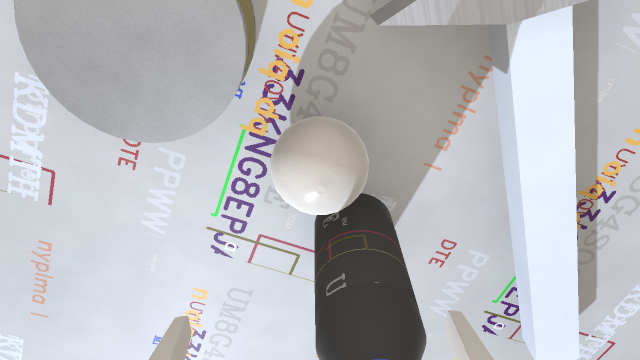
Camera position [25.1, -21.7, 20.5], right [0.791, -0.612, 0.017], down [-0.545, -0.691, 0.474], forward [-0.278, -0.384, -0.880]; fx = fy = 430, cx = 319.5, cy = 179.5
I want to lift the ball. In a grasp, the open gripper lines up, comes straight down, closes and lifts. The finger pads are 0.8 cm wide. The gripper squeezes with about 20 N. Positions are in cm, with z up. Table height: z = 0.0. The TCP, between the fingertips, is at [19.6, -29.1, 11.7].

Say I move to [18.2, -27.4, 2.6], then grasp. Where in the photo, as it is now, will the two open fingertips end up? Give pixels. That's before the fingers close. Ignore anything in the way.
[190, 165] and [347, 162]

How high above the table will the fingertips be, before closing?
2.6 cm

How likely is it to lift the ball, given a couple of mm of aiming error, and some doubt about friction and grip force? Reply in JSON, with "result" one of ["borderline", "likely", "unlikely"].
{"result": "unlikely"}

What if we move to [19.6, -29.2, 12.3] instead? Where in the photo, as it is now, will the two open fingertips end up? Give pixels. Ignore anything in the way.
[186, 343] and [454, 337]
